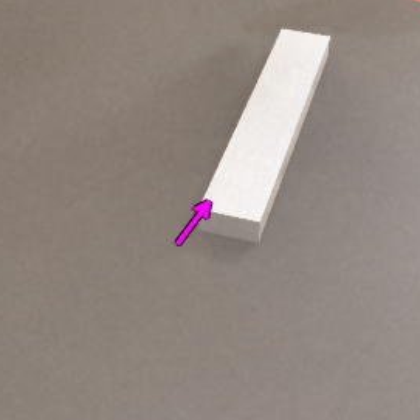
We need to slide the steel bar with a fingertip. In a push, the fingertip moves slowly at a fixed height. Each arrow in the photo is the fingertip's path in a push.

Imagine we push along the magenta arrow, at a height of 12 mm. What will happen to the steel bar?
It slides along with almost no turn.
